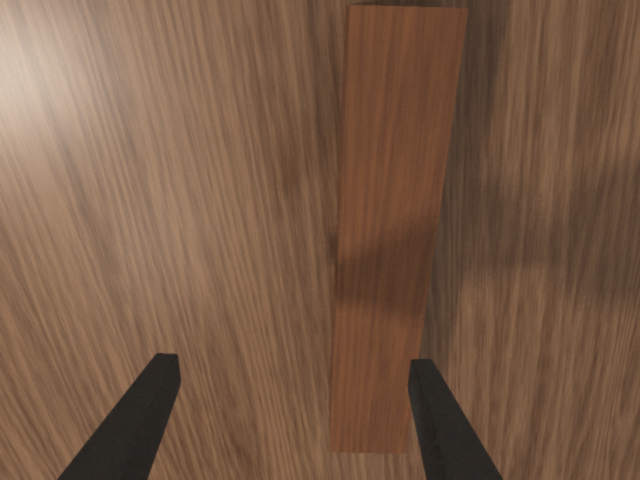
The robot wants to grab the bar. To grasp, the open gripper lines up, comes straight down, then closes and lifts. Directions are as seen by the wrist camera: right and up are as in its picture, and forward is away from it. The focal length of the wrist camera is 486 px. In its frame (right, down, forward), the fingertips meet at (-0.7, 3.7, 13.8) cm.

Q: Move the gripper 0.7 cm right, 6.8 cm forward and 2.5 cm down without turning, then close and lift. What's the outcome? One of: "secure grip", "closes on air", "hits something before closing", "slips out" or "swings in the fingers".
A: hits something before closing

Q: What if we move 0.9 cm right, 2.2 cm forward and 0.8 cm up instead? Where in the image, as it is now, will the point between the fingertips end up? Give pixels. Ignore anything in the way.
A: (324, 328)

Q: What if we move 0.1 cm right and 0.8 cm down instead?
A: (297, 397)

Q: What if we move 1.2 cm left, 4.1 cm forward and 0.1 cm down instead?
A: (268, 342)
